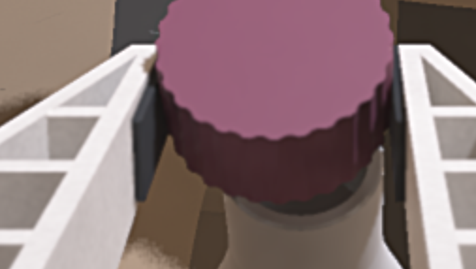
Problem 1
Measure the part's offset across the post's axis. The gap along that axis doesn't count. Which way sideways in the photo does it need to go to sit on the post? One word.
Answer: right
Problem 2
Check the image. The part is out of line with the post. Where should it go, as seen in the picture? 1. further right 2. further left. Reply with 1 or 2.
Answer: 1
